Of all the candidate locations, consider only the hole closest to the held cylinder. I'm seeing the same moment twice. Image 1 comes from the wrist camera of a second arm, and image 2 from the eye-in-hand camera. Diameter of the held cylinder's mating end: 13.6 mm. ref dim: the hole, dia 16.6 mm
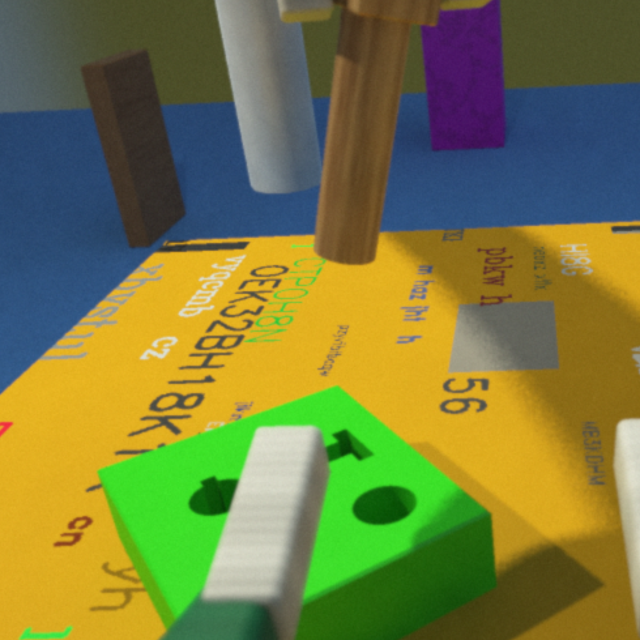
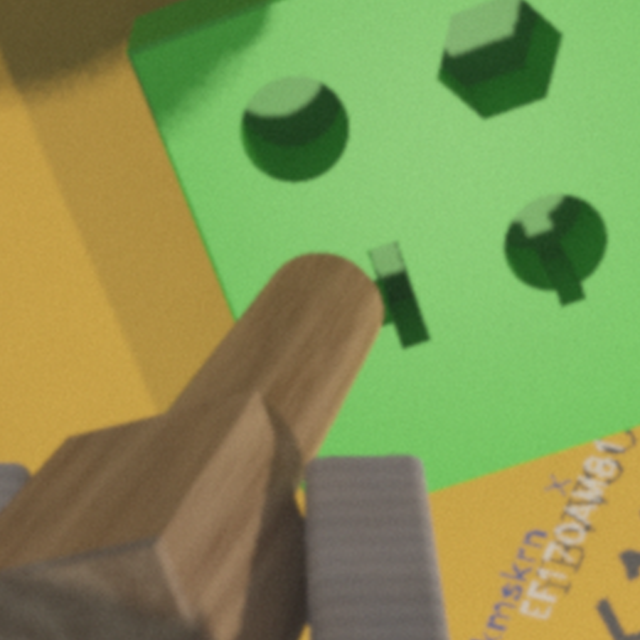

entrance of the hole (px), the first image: [384, 504]
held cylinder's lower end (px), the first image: [344, 252]
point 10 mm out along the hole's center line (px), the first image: [380, 472]
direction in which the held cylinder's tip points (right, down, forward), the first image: [-0.21, 0.87, 0.45]
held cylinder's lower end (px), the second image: [322, 310]
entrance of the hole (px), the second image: [294, 130]
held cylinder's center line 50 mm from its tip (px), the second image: [198, 504]
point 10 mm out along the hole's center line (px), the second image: [297, 149]
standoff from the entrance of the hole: 6.8 cm
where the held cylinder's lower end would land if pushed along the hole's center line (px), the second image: [298, 138]
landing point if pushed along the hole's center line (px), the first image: [381, 502]
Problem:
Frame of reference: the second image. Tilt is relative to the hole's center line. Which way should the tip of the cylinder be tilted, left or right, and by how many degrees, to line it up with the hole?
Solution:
Left, 14.1 degrees
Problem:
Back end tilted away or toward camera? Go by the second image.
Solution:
toward
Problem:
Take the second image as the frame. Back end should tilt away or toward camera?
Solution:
away
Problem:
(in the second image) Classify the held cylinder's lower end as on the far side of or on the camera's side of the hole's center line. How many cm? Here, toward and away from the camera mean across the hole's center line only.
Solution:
far side, 0.1 cm
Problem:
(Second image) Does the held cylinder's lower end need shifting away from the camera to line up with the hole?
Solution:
no
